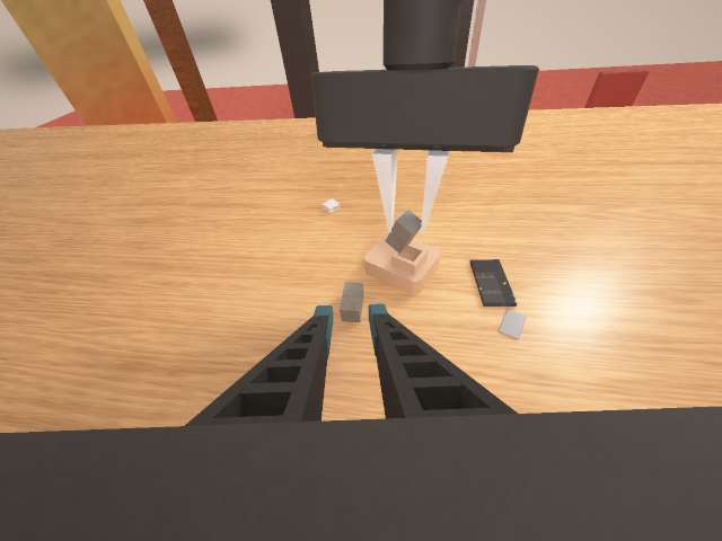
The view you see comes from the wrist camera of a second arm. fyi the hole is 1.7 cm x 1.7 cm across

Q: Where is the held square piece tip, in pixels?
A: [397, 241]

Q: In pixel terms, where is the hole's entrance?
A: [409, 253]

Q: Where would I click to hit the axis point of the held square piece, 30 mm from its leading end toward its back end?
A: [409, 222]

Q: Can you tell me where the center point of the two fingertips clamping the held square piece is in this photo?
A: [406, 232]

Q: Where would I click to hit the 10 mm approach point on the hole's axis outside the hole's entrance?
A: [410, 244]

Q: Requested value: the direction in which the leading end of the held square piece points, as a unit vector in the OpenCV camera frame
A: [-0.19, 0.43, 0.88]

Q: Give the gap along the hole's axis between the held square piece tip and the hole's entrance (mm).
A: 13.3 mm

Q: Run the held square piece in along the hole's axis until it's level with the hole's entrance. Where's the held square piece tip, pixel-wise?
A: [397, 253]

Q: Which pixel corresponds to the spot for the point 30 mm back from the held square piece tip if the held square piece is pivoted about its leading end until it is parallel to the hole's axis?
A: [398, 213]

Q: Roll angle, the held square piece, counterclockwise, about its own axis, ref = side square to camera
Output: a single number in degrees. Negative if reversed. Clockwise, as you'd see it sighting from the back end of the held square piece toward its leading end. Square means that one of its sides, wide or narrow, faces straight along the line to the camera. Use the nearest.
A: -12

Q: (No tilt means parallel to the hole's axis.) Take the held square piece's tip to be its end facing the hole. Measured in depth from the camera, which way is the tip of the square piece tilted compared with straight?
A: Away from the camera

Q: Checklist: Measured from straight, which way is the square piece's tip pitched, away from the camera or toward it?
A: The tip is pitched 18° away from the camera.

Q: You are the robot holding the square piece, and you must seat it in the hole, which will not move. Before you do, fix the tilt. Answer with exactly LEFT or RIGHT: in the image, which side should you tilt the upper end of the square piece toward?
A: LEFT

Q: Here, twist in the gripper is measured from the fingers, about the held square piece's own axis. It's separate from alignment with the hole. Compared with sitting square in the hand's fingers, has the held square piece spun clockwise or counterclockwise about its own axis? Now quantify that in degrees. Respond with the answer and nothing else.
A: Clockwise, 30°
